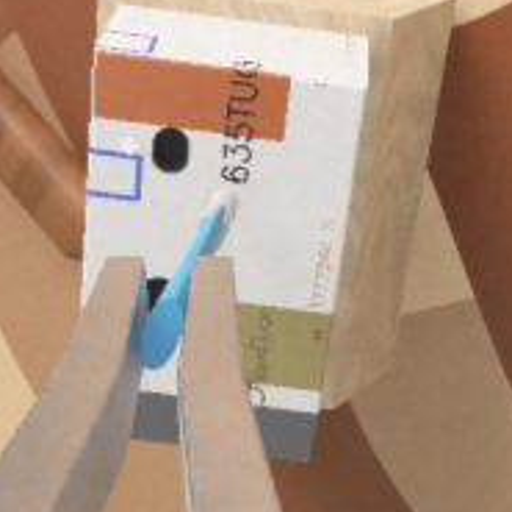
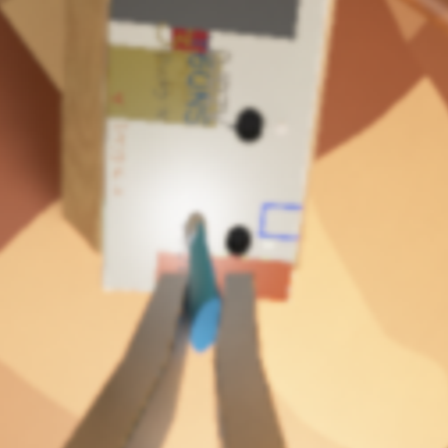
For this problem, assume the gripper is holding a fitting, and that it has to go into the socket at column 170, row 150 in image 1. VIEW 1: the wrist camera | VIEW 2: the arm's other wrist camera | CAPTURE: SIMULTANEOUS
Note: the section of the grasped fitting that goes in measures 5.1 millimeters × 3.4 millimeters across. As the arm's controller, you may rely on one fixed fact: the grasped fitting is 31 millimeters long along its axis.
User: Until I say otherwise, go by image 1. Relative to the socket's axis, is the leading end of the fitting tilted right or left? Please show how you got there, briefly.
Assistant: Leading end at (223, 207)
30 mm back along its center line: (164, 328)
If it were straight, that would be at (193, 334)
The difference has a component of 29.4 px left
At about 9.66 px/mm, that's 29.4 / 9.66 = 3.0 mm
Its tail end leans asin(3.0 / 30) = 6° that way, so its leading end points right
=> right

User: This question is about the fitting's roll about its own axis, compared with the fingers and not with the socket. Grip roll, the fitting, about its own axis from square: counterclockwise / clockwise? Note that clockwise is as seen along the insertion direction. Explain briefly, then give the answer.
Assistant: Across its leading end, its midline runs from (211, 202) to (236, 212)
Square in the fingers, that would run from (210, 206) to (237, 208)
So it's rolled about 20° clockwise
=> clockwise

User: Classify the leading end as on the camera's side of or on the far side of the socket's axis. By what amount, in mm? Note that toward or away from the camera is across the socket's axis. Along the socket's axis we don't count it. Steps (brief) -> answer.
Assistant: Image 1: leading end at (223, 207), socket at (170, 150)
Image 2: leading end at (195, 223), socket at (238, 240)
Let g be the gap along the axis, d the offset away from image 1's camera, and s the offset to the right in image 1
s ≈ 8.3 mm
In image 1 it looks 4.4 mm out along the axis: 0.42 g + 0.9 d - 0.05 s = 4.4
In image 2 it looks -2.8 mm out along the axis: 0.46 g - 0.86 d - 0.22 s = -2.8
Solving: g = 4.2 mm, d = 3.4 mm
=> 3.4 mm to the far side
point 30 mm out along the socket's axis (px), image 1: (130, 266)
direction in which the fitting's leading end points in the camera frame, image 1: [0.15, -0.43, 0.89]
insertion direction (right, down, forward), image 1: [0.05, -0.45, 0.89]
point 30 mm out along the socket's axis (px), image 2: (236, 335)
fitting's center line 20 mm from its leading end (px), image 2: (202, 284)
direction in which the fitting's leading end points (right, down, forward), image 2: [-0.16, -0.48, 0.86]
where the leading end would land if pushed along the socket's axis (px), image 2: (196, 212)
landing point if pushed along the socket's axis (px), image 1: (227, 193)
